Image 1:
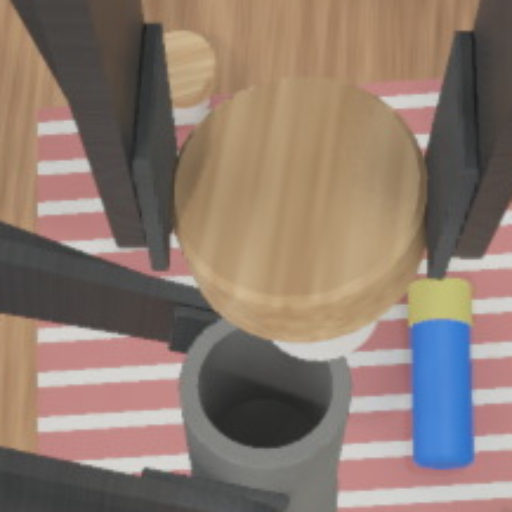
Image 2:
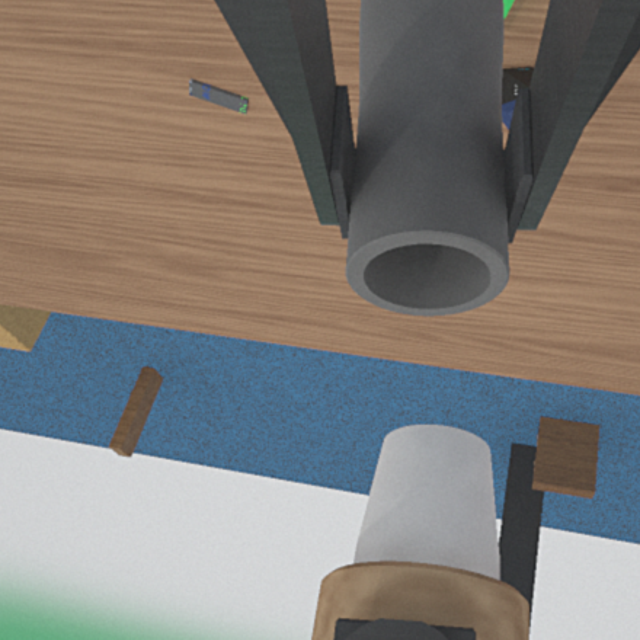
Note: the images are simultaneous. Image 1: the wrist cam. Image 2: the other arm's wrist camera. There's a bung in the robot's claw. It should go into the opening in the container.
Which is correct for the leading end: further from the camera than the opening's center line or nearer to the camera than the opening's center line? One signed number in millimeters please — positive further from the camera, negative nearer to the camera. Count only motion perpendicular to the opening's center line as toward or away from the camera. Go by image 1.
1.7
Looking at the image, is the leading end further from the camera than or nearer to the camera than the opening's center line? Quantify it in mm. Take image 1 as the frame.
1.7 mm further
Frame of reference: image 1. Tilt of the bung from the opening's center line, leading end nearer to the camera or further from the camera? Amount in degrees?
4 degrees further
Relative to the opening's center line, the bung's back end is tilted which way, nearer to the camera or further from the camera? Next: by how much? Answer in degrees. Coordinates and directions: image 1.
4 degrees nearer
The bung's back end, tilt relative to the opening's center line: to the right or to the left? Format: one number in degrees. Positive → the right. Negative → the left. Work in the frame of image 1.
-7
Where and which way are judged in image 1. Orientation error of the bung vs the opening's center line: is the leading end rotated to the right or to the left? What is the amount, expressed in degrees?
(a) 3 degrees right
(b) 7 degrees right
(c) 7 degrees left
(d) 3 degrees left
b
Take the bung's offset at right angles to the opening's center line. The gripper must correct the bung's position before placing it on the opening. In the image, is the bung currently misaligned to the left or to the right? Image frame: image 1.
To the right
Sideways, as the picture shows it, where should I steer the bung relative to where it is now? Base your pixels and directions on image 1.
Further left
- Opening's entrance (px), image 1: [265, 384]
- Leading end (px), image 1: [319, 302]
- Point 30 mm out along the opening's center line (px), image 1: [266, 310]
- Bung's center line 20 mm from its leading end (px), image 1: [308, 247]
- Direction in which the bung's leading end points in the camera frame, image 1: [0.13, 0.37, 0.92]
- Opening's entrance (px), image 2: [427, 278]
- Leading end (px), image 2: [436, 448]
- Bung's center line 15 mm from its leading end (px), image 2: [429, 532]
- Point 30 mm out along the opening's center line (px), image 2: [424, 431]
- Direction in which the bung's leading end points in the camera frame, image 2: [0.11, -0.80, 0.59]
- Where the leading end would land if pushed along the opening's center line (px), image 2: [437, 299]
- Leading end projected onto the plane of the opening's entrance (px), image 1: [311, 378]
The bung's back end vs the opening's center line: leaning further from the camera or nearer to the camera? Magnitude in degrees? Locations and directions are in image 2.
7 degrees nearer
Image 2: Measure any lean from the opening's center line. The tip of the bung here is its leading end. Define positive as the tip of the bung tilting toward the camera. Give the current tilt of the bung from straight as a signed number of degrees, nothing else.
-7
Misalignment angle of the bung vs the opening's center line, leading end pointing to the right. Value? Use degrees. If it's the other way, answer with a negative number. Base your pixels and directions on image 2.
4
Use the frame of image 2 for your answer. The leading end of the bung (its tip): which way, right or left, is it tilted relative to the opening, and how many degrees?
Right, 4°
